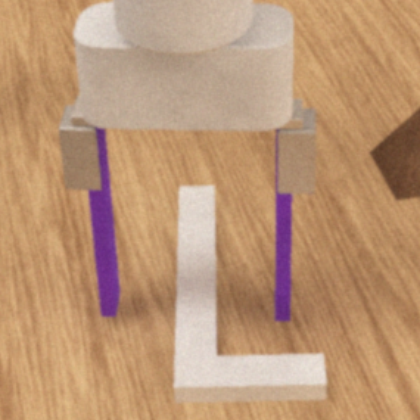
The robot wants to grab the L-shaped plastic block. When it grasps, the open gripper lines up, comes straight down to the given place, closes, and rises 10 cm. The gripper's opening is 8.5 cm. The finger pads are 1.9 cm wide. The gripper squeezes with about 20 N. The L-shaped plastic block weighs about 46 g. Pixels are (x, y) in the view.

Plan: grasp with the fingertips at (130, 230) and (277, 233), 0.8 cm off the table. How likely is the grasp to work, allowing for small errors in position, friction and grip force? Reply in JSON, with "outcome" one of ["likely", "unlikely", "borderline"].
{"outcome": "borderline"}
